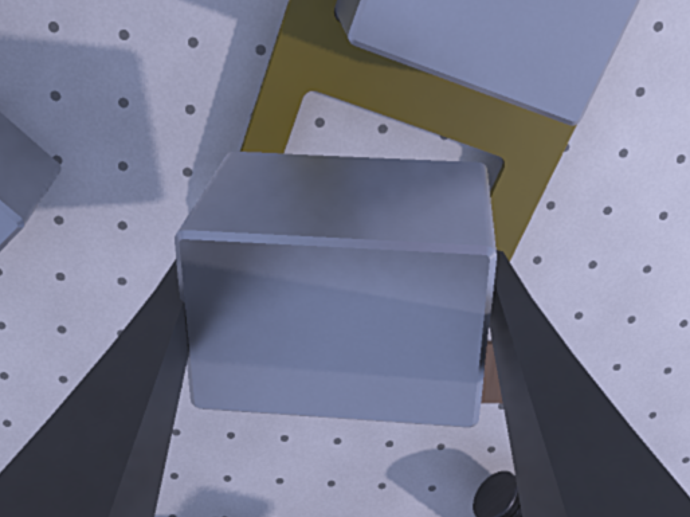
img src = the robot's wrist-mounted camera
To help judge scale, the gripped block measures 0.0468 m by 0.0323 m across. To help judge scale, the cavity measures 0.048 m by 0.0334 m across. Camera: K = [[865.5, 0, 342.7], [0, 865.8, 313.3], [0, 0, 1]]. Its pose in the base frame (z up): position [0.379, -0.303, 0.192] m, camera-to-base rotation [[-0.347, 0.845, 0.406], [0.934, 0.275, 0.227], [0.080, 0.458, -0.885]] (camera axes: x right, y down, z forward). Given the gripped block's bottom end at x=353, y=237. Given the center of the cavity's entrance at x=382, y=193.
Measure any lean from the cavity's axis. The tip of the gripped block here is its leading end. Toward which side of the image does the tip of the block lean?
Right
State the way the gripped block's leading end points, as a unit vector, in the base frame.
[-0.11, 0.15, -0.98]
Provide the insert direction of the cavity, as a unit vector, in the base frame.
[0.00, 0.00, -1.00]
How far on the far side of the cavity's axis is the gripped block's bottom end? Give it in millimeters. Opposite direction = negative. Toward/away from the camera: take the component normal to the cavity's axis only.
-6.8
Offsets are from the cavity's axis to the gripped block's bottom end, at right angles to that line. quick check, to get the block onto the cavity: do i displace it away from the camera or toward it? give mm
away from the camera, 6.8 mm
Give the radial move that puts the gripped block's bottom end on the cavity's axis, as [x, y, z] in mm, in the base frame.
[0.5, 10.6, 0.0]
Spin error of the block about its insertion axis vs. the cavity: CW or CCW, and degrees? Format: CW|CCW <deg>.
CCW 19.9
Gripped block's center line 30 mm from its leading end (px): x=336, y=318
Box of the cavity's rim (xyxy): [258, 88, 508, 287]
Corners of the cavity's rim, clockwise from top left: x=306, y=88, x=508, y=159, x=449, y=287, x=258, y=227
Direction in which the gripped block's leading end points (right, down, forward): [0.10, -0.50, 0.86]
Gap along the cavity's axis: 35.3 mm
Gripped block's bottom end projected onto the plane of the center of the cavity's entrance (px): x=339, y=177
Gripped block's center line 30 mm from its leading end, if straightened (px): x=371, y=310
